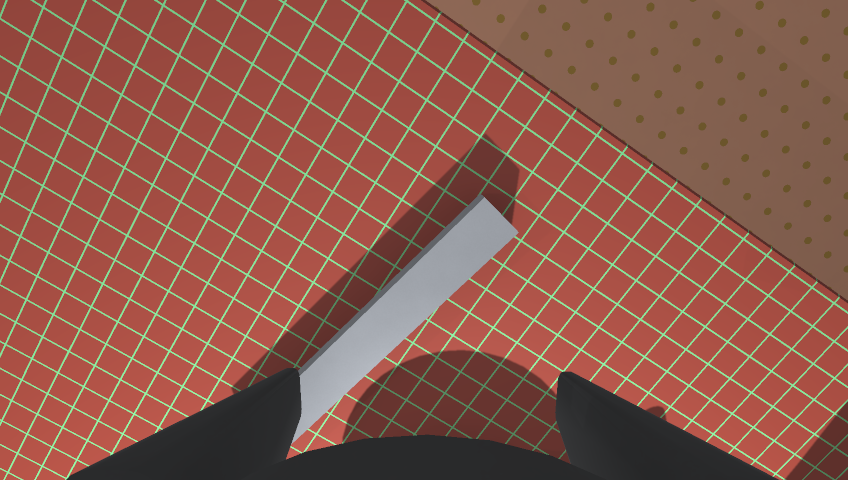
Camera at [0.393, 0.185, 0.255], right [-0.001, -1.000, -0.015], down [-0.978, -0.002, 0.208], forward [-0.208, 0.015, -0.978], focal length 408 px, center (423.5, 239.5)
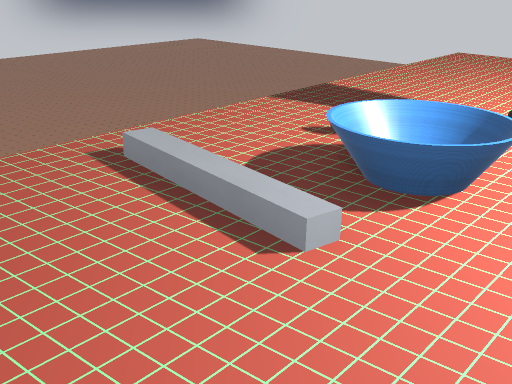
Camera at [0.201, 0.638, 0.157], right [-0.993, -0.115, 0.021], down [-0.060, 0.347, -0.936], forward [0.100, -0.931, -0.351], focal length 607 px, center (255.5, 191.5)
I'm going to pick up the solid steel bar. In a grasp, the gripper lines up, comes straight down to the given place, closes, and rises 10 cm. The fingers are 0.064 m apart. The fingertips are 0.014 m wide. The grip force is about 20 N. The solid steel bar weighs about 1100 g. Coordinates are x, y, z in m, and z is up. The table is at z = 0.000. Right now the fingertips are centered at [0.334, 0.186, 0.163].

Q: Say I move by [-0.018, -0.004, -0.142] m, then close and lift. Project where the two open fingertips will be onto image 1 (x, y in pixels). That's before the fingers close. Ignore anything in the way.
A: [382, 284] and [488, 285]

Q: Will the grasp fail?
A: Yes.

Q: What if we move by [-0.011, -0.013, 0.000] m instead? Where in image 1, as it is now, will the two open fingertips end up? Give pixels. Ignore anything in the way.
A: [353, 429] and [605, 433]
